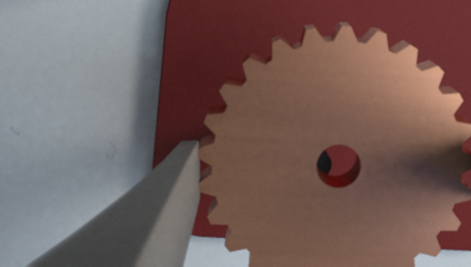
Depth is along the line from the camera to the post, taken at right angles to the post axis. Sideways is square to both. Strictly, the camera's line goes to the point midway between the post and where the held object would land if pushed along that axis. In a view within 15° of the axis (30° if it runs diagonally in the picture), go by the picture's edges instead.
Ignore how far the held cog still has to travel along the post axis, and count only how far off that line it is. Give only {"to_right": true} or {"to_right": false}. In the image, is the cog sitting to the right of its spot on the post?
{"to_right": true}
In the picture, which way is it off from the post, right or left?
right
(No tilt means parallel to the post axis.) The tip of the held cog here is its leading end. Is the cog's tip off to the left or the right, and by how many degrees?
The right, 4°
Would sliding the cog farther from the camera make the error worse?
No
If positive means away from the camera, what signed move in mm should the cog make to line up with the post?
+1.1 mm
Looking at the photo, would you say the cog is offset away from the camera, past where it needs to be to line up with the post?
No
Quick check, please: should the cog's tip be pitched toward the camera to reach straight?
Yes
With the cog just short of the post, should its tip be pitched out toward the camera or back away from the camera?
Out toward the camera
